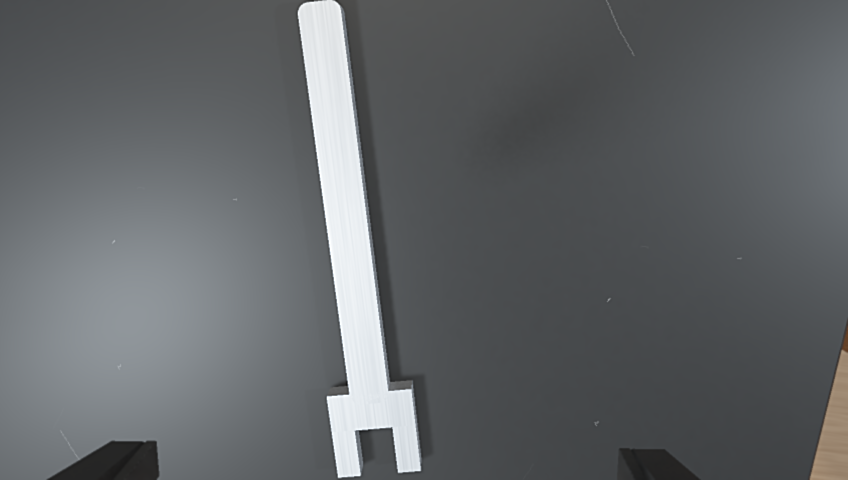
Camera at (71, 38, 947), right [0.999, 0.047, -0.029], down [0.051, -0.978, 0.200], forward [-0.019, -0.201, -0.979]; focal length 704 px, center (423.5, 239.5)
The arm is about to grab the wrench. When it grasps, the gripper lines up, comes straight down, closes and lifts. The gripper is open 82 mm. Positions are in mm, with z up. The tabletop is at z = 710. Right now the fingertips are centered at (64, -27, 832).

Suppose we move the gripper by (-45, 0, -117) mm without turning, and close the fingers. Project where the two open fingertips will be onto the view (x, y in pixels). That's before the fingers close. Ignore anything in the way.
(165, 280) and (402, 282)

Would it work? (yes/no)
yes
